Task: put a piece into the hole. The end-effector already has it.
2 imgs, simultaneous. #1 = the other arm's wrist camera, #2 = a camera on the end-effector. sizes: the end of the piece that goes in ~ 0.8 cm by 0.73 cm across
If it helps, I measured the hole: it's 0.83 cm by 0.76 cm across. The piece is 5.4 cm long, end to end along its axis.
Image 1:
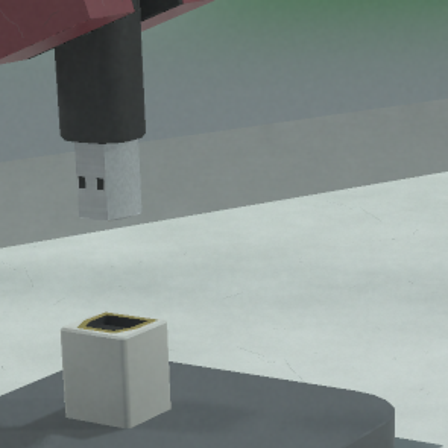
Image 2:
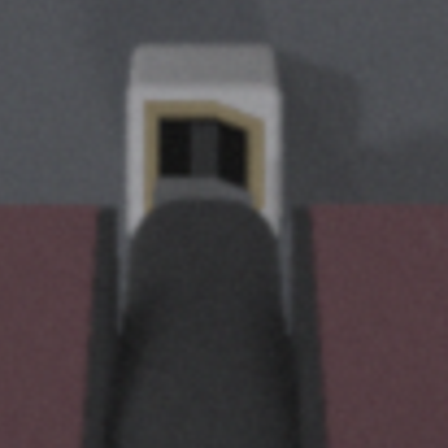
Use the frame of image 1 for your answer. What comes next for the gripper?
It's lined up and straight, so guide it straight in.
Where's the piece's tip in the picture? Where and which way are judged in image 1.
[107, 215]
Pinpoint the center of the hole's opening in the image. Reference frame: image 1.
[113, 323]
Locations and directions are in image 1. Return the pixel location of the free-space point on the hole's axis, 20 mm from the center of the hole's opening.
[106, 198]
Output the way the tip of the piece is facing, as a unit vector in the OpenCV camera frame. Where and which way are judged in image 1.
[0.04, 0.92, 0.38]
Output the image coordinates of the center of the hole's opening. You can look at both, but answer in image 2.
[204, 164]
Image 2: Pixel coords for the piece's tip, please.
[204, 230]
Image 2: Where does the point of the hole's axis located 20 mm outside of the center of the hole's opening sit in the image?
[203, 241]
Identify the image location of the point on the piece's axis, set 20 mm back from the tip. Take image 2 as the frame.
[204, 326]
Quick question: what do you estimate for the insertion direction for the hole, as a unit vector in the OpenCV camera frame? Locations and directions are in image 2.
[0.00, -0.19, 0.98]
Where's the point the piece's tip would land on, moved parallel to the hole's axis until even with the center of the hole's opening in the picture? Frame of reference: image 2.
[204, 164]
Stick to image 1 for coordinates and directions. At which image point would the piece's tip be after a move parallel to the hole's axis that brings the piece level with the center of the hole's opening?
[113, 323]
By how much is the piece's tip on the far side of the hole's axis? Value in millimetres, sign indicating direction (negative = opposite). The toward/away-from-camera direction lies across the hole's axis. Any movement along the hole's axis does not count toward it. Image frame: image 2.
0.0
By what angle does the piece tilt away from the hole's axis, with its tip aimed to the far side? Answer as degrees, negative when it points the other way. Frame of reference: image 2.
0
